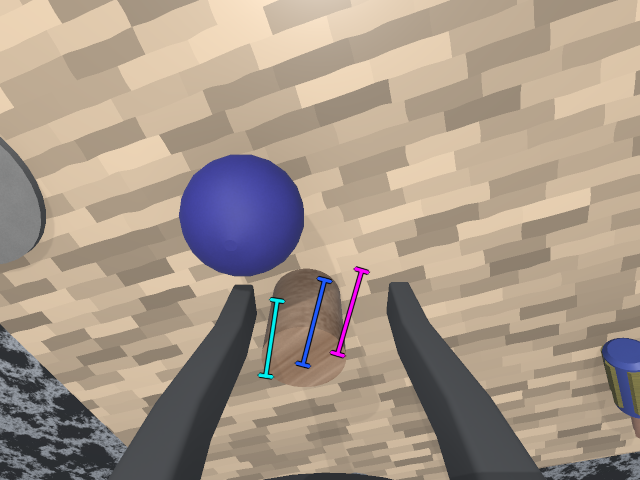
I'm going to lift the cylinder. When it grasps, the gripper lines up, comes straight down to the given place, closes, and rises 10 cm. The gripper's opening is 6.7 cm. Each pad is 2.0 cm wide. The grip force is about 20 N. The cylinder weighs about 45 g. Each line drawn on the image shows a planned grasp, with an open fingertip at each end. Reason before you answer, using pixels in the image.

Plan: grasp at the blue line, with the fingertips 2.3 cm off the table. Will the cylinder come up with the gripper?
Open fingertips: (302, 364) and (324, 280)
Way in: clear.
The fingers overlap it by 2.8 cm from their tips.
Width at the pads: 4.2 cm
Once gripped, the pads press on it head-on.
Weight: about 45 g
Center of mass: (305, 324), 0.5 cm horizontally from the middle of where it's gripped
The pads can hold that.
Answer: Yes
